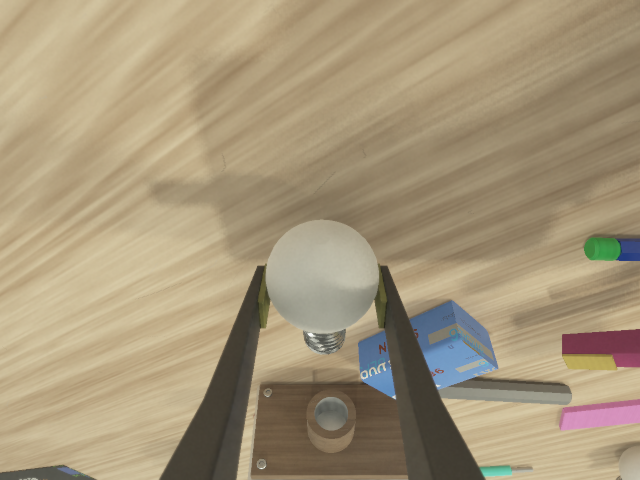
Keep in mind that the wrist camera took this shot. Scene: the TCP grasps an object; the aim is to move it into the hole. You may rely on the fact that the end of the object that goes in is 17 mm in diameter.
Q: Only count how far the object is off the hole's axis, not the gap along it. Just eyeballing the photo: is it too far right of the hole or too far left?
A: It's too far left.
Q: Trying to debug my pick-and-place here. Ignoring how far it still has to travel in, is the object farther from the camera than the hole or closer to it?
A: Closer
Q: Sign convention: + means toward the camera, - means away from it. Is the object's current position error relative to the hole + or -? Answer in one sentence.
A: The error is +.
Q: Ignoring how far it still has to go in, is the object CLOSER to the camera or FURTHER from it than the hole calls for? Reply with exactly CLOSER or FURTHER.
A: CLOSER
